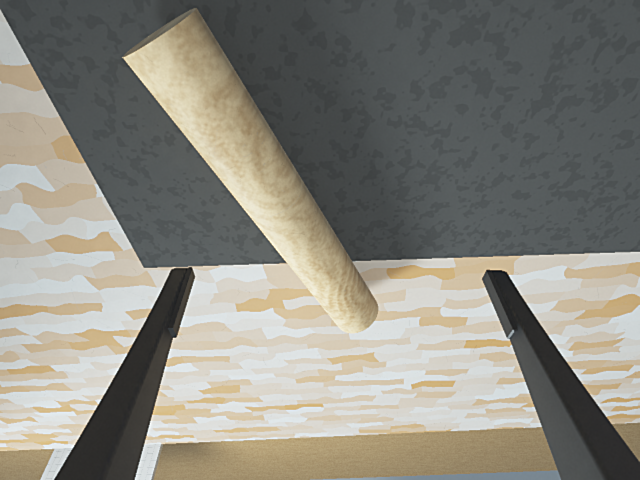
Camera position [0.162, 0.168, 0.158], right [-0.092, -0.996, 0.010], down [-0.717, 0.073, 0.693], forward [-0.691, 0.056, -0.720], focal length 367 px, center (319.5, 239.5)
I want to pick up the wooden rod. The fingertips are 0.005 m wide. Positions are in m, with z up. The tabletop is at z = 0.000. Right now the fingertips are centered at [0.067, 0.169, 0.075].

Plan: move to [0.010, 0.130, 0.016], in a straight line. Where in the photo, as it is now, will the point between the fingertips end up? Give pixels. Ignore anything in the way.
[409, 254]

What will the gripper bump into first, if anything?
The wooden rod
